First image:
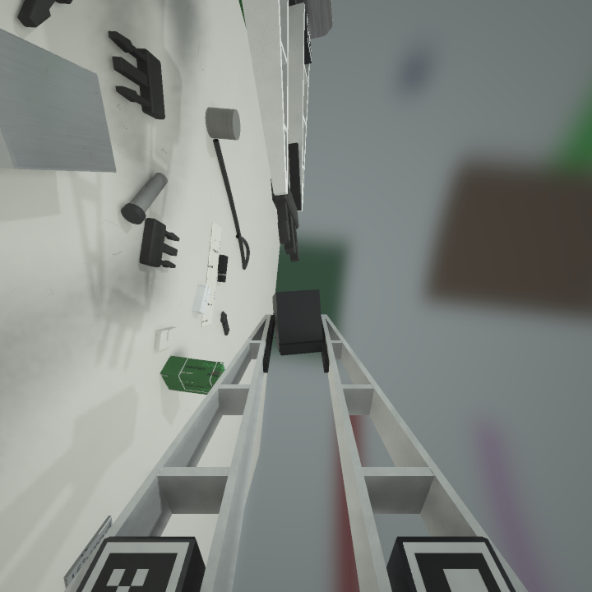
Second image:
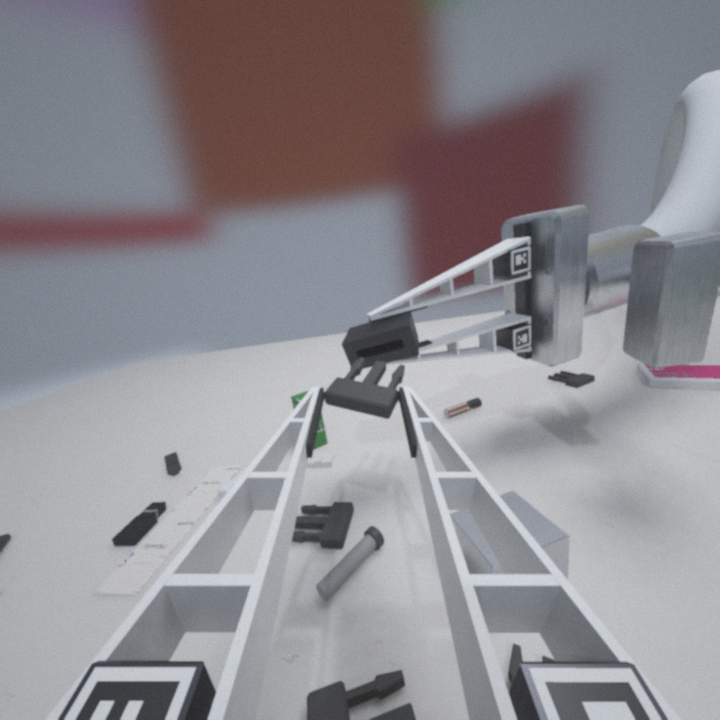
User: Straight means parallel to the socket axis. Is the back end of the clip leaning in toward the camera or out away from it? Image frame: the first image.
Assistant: away
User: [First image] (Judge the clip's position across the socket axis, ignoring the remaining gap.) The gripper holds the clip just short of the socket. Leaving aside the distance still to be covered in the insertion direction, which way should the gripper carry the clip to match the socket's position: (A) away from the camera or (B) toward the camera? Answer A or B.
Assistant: A
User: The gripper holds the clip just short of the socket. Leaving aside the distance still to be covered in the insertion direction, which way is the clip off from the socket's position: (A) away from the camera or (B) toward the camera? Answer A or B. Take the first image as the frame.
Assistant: B
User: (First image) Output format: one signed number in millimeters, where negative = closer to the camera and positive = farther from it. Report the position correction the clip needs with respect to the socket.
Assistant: 4
